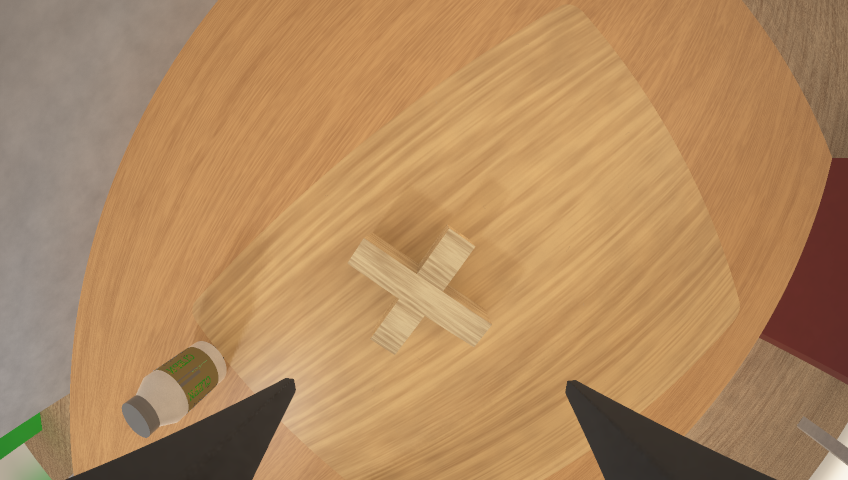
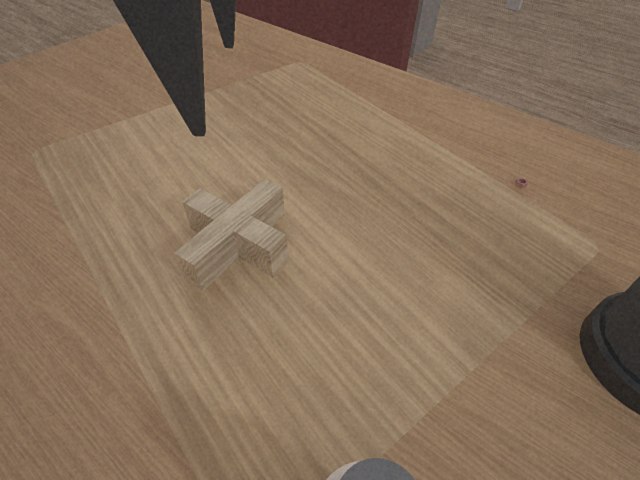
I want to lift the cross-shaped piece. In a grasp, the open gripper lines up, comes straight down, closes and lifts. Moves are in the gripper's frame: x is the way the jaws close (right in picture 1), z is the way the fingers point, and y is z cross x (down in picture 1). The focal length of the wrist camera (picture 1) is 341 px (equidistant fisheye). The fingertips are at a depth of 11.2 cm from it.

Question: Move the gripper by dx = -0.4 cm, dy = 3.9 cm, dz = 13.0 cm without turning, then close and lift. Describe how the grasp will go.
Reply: A finger catches its edge, and pushes it aside.

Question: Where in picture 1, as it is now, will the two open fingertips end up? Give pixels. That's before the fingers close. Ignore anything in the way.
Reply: (358, 340) and (492, 342)

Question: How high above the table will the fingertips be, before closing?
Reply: 0.8 cm

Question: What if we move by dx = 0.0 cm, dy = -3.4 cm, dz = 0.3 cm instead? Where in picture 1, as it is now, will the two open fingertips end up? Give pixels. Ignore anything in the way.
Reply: (287, 295) and (575, 297)

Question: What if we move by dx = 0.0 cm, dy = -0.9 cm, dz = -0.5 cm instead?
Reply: (286, 370) and (575, 372)

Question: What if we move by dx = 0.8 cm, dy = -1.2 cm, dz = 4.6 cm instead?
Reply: (341, 315) and (551, 315)

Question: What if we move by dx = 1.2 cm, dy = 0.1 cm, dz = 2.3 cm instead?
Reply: (340, 361) and (572, 358)

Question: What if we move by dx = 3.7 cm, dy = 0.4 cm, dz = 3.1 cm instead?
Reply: (400, 361) and (611, 352)

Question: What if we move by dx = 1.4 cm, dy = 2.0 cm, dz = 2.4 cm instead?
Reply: (348, 399) and (568, 395)

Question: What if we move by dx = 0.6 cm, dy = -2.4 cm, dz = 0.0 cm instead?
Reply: (300, 327) and (589, 326)
